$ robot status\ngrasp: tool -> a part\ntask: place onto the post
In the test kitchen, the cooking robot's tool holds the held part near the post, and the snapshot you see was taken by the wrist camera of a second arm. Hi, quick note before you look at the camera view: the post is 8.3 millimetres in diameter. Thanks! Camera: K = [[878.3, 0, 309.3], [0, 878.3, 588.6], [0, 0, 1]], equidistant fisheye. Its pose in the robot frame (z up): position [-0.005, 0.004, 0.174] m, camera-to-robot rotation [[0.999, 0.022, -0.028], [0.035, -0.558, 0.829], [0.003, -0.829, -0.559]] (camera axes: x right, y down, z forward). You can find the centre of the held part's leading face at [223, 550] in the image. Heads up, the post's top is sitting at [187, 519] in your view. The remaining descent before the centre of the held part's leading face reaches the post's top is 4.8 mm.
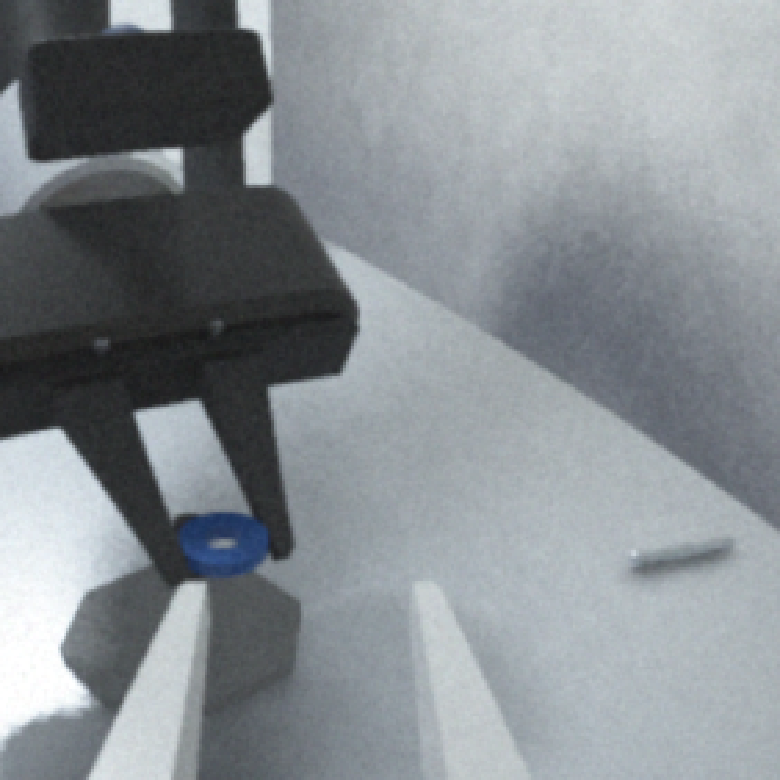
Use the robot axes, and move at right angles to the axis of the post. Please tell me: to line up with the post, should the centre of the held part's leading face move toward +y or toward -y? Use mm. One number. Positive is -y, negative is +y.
-24.4
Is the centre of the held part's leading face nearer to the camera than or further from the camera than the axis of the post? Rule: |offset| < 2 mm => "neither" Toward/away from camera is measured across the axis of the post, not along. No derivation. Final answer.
Nearer
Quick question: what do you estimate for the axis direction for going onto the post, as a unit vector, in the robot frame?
[0.00, 0.00, -1.00]
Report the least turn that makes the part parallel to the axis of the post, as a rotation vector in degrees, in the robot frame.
[-5, -2, 0]
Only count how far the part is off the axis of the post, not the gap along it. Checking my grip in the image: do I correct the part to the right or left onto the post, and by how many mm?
Left, 9.3 mm
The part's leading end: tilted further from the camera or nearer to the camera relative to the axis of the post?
Further
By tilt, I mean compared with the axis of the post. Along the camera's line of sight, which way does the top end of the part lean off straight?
Toward the camera
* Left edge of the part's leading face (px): [178, 552]
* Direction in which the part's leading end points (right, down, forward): [-0.04, 0.77, 0.63]
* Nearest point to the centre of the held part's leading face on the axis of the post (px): [186, 505]
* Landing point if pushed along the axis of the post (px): [224, 565]
